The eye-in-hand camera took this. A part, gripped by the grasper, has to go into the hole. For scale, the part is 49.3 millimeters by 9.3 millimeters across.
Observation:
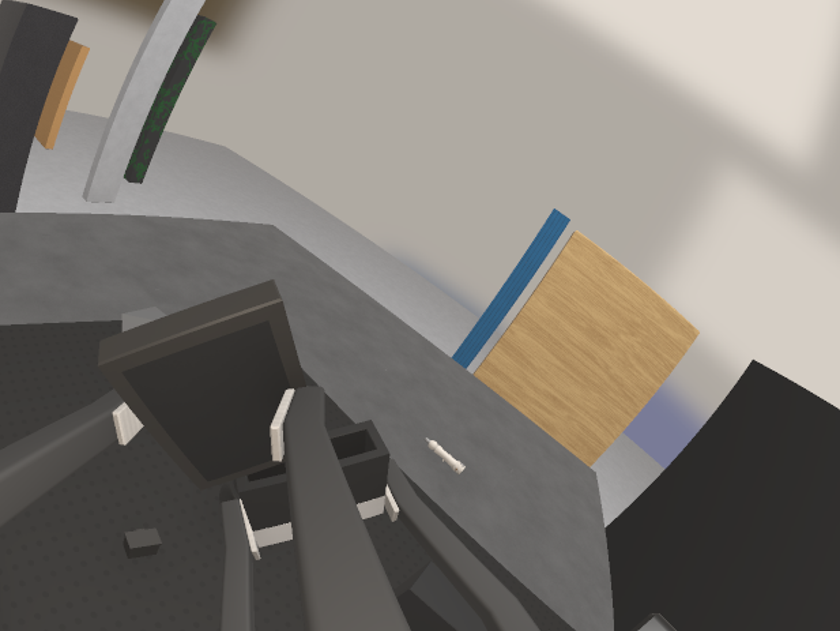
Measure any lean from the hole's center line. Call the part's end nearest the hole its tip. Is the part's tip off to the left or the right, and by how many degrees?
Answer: The right, 8.0°

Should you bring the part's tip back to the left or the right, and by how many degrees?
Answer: The left, 8.0°
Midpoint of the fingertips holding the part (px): (221, 397)
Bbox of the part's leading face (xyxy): [198, 430, 323, 489]

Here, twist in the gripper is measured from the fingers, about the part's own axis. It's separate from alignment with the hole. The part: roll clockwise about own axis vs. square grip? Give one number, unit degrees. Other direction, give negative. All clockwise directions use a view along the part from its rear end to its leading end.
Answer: -23.4

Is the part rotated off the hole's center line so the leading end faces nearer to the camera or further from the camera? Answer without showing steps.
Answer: Further

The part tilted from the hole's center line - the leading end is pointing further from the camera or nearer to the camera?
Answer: Further
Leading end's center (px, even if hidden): (259, 460)

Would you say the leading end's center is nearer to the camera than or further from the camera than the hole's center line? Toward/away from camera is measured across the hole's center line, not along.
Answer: Nearer

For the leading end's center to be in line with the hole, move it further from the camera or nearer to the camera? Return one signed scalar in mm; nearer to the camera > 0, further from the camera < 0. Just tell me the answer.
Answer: -3.0
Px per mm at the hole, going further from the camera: 2.0
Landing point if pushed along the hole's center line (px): (261, 468)

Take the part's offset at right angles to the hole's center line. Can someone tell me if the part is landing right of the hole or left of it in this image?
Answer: It's landing left of it.
